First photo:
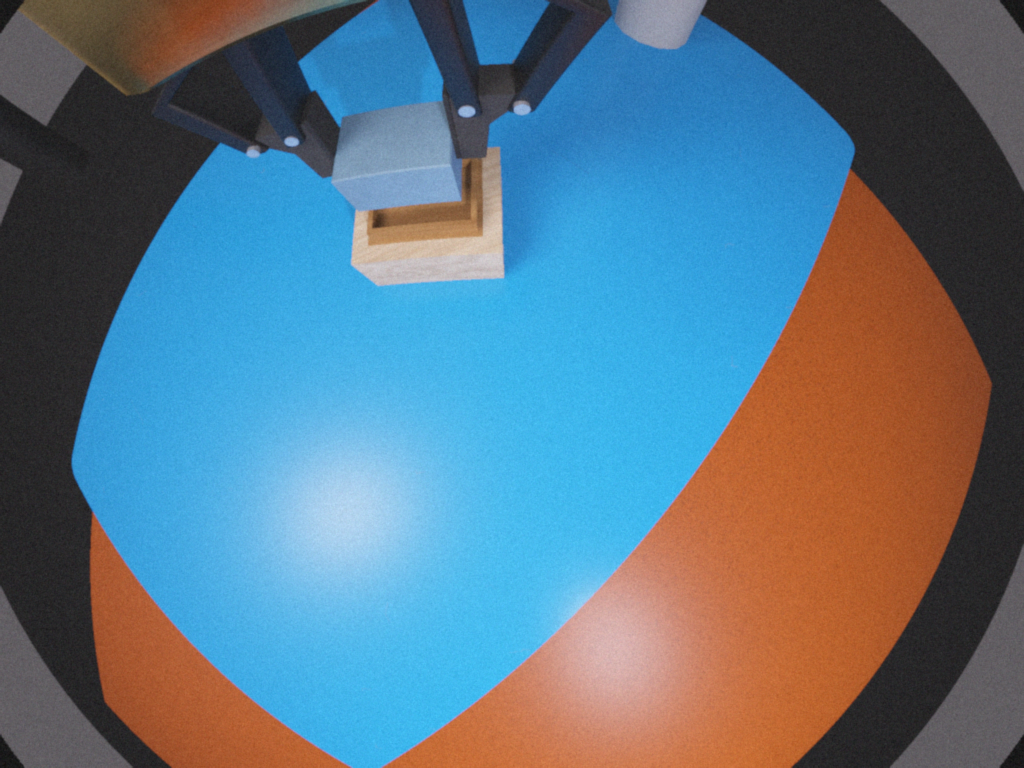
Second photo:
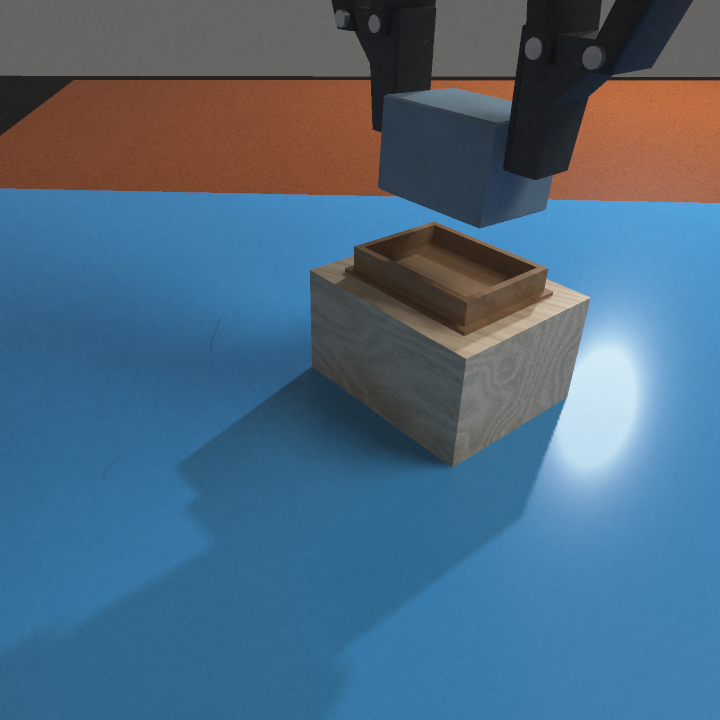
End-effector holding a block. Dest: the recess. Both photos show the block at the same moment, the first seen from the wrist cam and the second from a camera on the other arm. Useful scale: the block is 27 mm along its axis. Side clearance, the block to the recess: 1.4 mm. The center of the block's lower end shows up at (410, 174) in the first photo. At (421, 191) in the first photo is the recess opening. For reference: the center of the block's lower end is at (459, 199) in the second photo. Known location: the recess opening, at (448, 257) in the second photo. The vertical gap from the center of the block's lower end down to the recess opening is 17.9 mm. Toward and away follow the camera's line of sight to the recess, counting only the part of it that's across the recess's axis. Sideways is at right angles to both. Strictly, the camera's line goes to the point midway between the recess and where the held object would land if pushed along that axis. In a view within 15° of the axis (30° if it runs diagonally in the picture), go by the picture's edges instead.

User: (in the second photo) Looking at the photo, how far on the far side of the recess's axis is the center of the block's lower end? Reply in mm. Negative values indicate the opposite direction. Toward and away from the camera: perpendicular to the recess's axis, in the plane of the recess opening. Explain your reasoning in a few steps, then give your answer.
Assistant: The second photo: leading end at (459, 199), recess at (448, 257)
The first photo: leading end at (410, 174), recess at (421, 191)
Let g be the gap along the axis, d the offset away from the second photo's camera, and s the offset to the right in the second photo
s ≈ 1.5 mm
In the second photo it looks 16.8 mm out along the axis: 0.92 g + 0.4 d = 16.8
In the first photo it looks 8.5 mm out along the axis: 0.53 g - 0.8 d - 0.26 s = 8.5
Solving: g = 17.9 mm, d = 0.8 mm
Answer: 0.8
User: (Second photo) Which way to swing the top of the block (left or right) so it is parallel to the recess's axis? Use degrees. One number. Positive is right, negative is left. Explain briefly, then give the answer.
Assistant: Leading end at (459, 199)
20 mm back along its center line: (469, 129)
If it were straight, that would be at (467, 129)
The difference has a component of 2.0 px right
At about 3.64 px/mm, that's 2.0 / 3.64 = 0.5 mm
Its top leans asin(0.5 / 20) = 1° that way, so its leading end points left
Answer: -1
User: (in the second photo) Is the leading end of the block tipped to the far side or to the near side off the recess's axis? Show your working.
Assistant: If it were straight, the block would be seen about 71° from end-on
It's seen about 73° from end-on
Its top leans 73 - 71 = 2° to the far side, so its leading end points to the near side
Answer: near side
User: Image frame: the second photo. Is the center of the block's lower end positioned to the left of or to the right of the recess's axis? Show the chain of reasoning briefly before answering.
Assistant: Leading end at (459, 199), recess at (448, 257)
Gap along the axis ≈ 17.9 mm
Pushed straight in, it lands at (453, 256)
Its miss has a component of 4.8 px right
Scale that way ≈ 3.28 px/mm
Offset = 4.8 / 3.28 = 1.5 mm
Answer: right
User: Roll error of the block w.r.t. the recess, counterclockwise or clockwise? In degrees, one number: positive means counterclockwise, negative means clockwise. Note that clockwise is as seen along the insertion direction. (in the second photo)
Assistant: 0
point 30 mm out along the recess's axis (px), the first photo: (404, 154)
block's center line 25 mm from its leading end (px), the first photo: (393, 140)
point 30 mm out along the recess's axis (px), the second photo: (458, 158)
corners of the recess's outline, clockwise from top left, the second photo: (364, 246), (434, 224), (537, 267), (466, 297)
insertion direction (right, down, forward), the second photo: [-0.02, 0.84, 0.54]
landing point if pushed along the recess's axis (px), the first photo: (420, 195)
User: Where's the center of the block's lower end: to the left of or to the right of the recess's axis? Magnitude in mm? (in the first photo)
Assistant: left, 1.1 mm
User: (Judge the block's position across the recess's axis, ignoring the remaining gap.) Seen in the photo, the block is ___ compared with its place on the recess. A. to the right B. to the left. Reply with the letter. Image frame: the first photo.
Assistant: B
